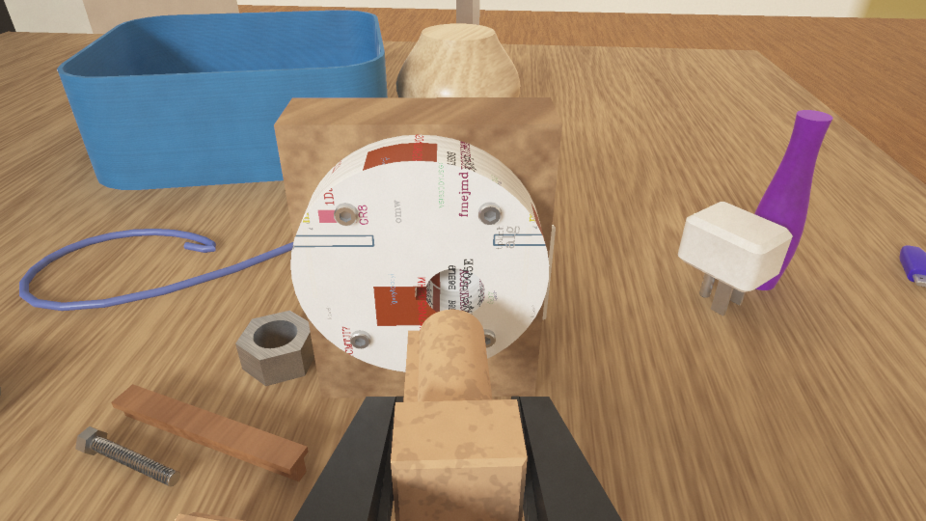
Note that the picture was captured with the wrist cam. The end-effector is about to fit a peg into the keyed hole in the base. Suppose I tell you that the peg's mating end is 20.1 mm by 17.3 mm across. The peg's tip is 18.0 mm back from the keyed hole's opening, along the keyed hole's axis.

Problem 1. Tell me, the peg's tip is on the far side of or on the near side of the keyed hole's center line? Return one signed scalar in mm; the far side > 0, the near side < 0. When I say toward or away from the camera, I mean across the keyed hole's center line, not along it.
0.4
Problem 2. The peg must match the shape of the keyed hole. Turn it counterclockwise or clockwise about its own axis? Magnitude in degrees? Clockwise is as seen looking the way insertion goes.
0.0 deg
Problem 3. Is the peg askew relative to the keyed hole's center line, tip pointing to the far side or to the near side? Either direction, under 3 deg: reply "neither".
far side
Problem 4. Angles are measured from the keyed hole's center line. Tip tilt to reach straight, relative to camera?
4.3° toward the camera.
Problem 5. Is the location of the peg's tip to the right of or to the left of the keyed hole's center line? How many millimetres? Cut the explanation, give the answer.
left, 1.1 mm
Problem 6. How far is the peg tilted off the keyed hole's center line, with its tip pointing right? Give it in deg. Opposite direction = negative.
-1.3
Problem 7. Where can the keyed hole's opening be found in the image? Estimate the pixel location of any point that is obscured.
[455, 293]
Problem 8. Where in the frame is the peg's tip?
[451, 335]
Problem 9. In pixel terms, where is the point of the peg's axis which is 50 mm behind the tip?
[458, 491]
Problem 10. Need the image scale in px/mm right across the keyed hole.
3.4
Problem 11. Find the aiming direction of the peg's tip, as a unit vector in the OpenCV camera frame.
[-0.04, -0.48, 0.88]
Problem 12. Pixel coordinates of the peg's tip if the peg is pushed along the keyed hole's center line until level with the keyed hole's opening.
[451, 294]
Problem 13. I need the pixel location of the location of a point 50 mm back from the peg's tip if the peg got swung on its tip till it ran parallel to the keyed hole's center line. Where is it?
[452, 503]
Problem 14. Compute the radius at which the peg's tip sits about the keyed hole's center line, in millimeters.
1.2 mm
